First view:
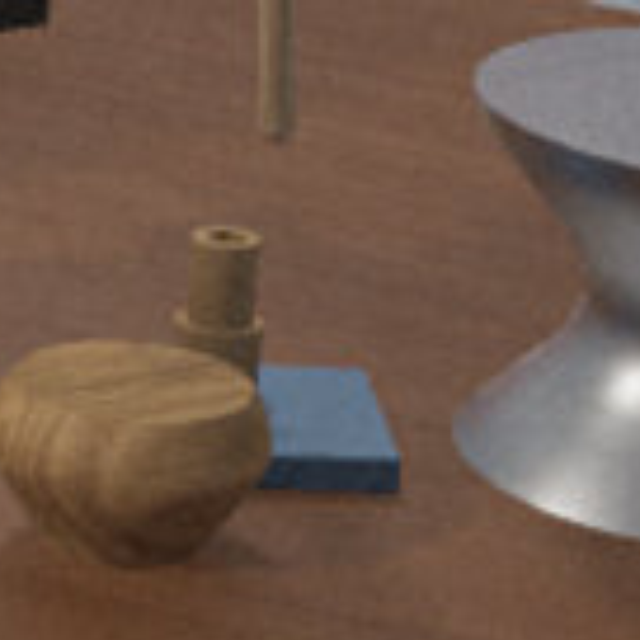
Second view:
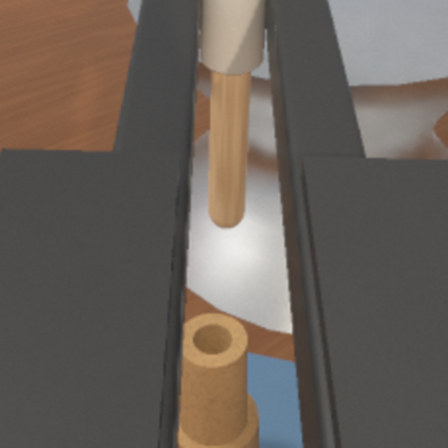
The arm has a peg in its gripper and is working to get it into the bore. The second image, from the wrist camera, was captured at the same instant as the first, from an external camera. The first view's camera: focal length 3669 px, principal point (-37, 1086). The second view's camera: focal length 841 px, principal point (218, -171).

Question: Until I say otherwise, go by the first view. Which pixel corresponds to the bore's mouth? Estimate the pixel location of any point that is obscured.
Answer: (227, 237)
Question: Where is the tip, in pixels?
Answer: (277, 142)
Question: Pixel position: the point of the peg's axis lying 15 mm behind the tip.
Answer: (277, 61)
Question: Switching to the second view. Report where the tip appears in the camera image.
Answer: (226, 223)
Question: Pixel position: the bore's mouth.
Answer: (212, 339)
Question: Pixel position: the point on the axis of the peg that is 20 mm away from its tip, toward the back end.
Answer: (229, 131)
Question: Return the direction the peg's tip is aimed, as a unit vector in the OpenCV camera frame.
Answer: [-0.02, 0.96, 0.29]
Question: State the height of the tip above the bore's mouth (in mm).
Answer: 18.0
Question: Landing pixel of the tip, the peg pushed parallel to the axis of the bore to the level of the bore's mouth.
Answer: (226, 310)
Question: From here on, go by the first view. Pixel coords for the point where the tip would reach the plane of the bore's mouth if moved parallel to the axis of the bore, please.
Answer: (268, 239)
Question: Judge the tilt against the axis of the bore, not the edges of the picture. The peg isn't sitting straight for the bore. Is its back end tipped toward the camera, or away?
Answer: Toward
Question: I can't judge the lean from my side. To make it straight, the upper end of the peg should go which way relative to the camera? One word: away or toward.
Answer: away
